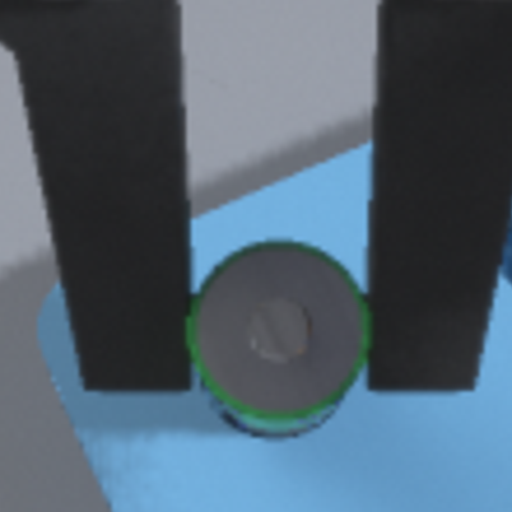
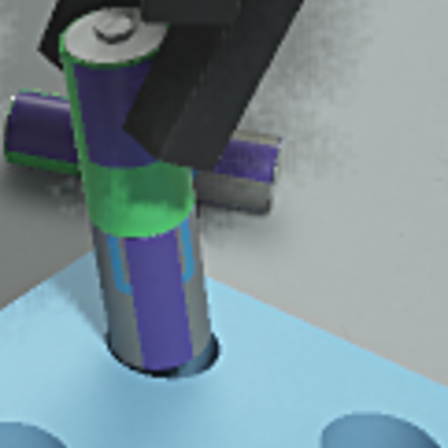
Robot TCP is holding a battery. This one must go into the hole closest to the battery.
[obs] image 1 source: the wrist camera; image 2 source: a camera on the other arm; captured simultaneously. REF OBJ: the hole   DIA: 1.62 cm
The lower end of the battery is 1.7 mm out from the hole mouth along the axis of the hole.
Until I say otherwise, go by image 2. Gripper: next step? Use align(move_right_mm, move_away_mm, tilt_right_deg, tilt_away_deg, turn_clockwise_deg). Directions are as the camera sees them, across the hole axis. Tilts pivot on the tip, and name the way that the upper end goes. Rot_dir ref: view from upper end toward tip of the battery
align(0.4, 0.6, 11, 8, 0)
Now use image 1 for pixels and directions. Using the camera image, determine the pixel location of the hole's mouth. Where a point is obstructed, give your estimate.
[274, 365]
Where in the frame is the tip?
[277, 367]
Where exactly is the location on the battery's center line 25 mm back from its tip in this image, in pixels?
[278, 351]
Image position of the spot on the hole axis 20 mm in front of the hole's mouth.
[274, 302]
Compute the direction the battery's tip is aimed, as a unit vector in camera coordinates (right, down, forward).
[0.00, 0.06, 1.00]
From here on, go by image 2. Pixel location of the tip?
[160, 335]
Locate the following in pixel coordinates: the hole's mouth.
[162, 343]
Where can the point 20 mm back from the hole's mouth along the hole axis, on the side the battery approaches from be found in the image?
[177, 221]
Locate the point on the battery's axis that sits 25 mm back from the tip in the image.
[139, 193]
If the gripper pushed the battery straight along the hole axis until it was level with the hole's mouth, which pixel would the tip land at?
[159, 345]
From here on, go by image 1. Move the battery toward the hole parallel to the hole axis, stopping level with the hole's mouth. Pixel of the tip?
[277, 371]
